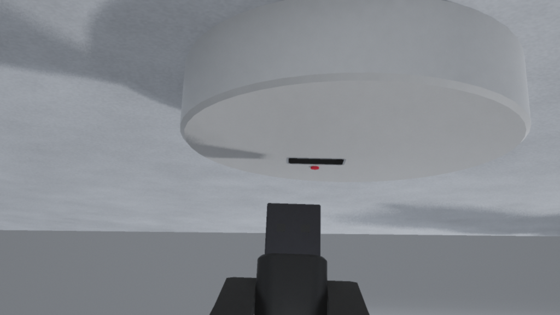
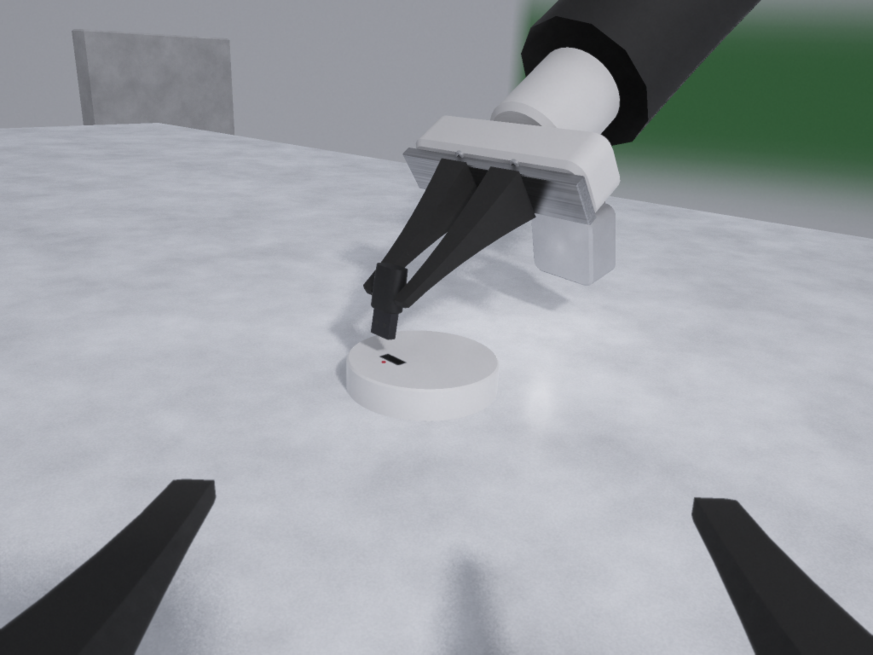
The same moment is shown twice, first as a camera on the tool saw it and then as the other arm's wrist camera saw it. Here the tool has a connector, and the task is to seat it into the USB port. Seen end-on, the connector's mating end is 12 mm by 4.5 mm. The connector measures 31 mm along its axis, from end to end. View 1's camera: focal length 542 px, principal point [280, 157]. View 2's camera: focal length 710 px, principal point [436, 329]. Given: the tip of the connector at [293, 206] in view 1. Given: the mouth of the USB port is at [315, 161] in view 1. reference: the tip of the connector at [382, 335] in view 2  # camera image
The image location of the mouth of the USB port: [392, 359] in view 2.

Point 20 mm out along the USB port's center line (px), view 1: [314, 249]
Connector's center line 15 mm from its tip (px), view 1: [291, 272]
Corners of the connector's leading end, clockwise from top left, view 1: [267, 202], [320, 204], [319, 210], [267, 209]
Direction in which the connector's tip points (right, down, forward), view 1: [0.04, -0.91, 0.41]
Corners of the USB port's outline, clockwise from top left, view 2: [379, 356], [388, 353], [406, 362], [397, 365]
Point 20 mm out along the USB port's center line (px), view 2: [394, 317]
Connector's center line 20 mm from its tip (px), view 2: [388, 291]
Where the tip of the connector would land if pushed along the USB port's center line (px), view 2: [382, 357]
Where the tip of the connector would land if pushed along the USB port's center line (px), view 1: [294, 163]

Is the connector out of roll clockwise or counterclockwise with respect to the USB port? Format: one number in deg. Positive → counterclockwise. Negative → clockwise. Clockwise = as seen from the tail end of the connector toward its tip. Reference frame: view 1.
0

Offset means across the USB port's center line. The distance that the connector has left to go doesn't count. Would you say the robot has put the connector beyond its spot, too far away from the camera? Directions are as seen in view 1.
Yes

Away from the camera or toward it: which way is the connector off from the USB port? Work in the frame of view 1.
away

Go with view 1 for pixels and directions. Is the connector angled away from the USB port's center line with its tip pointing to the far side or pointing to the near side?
Far side

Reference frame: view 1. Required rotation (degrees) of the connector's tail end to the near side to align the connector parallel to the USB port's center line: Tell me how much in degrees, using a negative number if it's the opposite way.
-9
